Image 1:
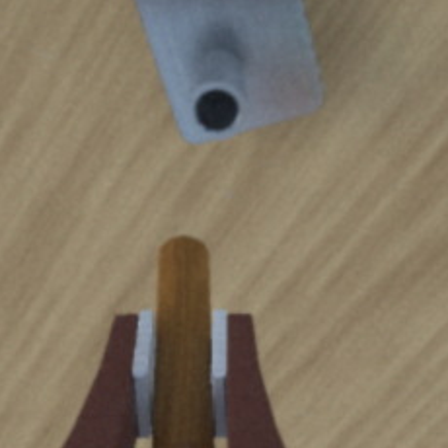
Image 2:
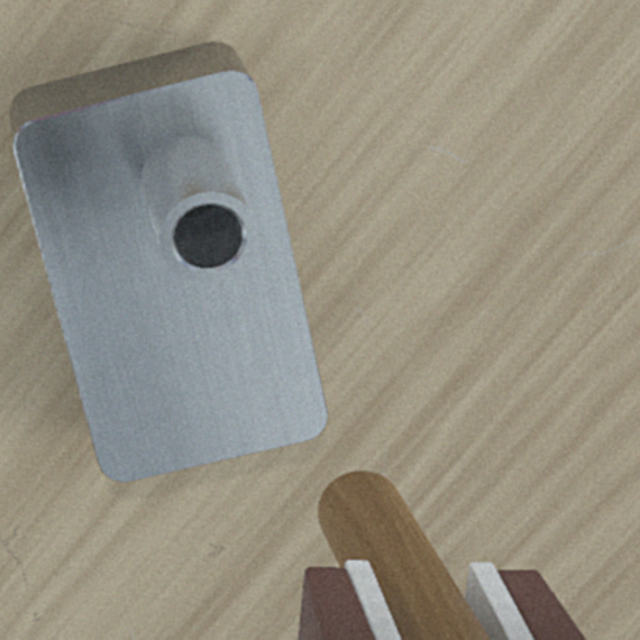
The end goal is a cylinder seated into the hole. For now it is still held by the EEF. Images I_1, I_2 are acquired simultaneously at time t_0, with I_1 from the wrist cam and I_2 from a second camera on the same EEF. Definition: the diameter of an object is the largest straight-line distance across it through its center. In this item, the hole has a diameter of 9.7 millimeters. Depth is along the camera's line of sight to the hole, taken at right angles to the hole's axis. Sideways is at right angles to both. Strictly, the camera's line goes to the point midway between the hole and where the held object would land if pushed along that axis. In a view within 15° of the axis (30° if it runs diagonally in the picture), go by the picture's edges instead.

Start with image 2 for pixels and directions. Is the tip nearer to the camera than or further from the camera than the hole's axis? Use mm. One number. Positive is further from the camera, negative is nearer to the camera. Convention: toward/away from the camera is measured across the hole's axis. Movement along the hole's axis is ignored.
2.4
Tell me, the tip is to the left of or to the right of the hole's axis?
Right
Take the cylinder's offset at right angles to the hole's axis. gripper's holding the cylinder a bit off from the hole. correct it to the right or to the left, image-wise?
to the left
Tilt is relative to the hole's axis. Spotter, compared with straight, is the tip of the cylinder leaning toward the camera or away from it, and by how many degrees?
Away from the camera, 9°
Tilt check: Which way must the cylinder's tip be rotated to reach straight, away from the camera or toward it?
The tip must be rotated 9° toward the camera.
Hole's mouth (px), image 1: (216, 111)
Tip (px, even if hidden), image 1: (183, 253)
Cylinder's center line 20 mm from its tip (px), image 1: (183, 334)
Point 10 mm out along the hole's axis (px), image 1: (216, 128)
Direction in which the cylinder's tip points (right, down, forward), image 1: [-0.04, -0.68, 0.73]
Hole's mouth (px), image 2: (208, 238)
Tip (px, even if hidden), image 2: (358, 507)
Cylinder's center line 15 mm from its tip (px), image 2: (394, 573)
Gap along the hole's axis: 66.5 mm
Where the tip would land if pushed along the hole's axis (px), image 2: (243, 241)
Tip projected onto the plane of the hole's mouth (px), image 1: (195, 109)
